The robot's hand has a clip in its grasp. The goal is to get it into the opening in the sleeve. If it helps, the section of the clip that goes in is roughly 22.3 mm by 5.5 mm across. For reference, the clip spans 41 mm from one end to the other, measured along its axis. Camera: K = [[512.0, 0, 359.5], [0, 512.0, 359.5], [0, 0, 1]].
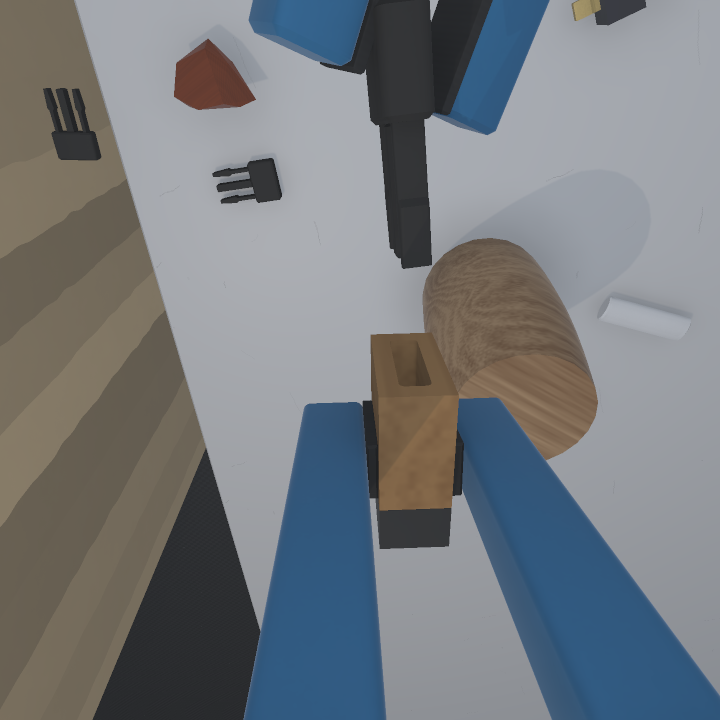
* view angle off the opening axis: 65.7°
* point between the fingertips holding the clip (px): (385, 90)
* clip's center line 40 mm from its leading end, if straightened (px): (413, 21)
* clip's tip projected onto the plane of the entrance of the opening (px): (407, 348)
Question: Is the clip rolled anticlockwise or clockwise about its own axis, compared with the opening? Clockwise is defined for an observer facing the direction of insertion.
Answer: anticlockwise
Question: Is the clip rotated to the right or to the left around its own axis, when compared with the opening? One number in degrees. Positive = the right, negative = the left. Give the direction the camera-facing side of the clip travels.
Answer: 2.4
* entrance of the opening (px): (408, 360)
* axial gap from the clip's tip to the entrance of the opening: 20.5 mm
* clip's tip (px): (409, 255)
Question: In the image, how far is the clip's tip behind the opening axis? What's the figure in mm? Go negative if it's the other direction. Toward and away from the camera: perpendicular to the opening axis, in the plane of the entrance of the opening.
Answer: 6.3
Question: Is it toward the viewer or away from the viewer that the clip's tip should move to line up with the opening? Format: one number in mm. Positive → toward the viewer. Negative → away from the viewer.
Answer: 6.3
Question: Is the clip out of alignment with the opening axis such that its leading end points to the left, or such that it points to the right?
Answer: right
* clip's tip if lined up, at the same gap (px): (410, 262)
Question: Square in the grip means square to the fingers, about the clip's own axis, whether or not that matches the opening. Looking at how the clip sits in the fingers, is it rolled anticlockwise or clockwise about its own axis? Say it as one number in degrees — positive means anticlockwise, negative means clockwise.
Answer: -32.3
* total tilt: 5.1°
